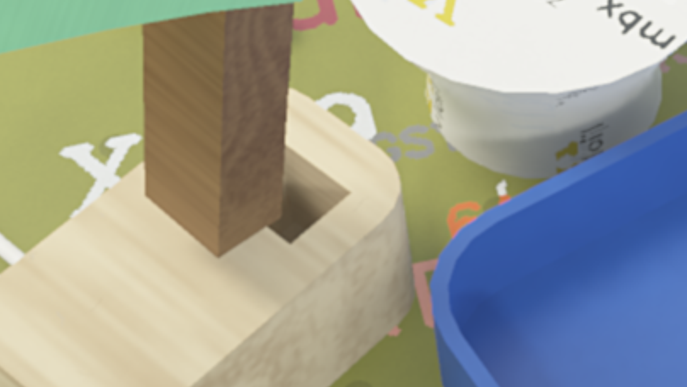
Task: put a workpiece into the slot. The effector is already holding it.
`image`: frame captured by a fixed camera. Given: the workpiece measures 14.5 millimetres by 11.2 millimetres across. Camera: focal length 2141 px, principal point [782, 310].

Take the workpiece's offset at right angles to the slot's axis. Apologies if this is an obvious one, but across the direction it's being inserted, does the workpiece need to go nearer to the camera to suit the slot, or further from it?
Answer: further
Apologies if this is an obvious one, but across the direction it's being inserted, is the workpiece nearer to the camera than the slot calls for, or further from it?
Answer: nearer
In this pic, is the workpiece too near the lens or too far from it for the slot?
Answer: Too near
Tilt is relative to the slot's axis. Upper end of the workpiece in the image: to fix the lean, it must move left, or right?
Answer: left
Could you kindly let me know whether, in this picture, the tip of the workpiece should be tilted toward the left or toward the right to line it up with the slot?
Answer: The tip should be tilted toward the right.
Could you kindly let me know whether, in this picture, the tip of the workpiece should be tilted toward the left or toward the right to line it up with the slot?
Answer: The tip should be tilted toward the right.
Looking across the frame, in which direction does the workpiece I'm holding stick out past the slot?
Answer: To the left.
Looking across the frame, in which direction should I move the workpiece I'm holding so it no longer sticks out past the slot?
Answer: To the right.
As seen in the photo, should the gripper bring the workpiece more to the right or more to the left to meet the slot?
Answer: It should bring it more to the right.
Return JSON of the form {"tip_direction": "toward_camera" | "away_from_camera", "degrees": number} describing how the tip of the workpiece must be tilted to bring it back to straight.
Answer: {"tip_direction": "away_from_camera", "degrees": 2}
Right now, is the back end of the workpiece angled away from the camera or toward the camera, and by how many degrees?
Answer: Away from the camera, 2 degrees
